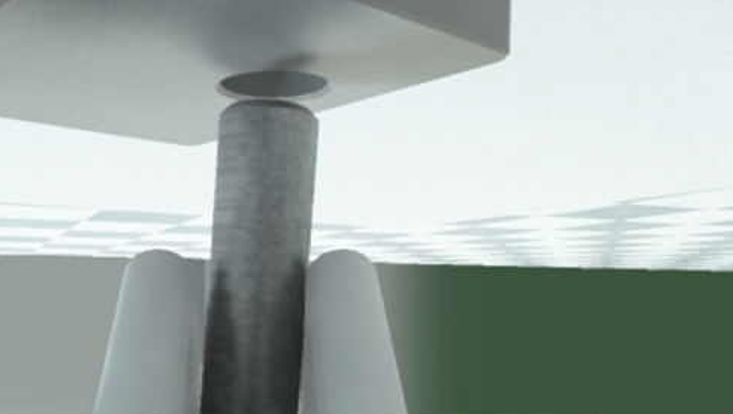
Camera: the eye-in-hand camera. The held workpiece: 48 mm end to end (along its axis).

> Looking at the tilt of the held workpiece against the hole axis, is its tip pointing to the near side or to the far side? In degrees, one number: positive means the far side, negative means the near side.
0.3
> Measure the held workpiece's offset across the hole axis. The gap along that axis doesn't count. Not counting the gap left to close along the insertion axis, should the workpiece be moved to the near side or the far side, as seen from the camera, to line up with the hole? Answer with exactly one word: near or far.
far
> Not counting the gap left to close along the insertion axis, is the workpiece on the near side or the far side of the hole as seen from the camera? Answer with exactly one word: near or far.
near
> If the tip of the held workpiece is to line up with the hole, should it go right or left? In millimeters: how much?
0.4 mm right
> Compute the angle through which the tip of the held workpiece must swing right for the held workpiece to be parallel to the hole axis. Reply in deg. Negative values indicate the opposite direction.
-4.0
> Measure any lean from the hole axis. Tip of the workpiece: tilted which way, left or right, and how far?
4.0° to the right
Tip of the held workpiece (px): (270, 110)
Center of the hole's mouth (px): (274, 88)
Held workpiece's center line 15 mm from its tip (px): (259, 255)
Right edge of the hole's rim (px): (328, 87)
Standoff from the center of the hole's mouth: 4.1 mm
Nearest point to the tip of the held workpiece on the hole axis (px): (274, 125)
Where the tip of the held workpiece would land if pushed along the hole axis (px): (270, 69)
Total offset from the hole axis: 6.9 mm
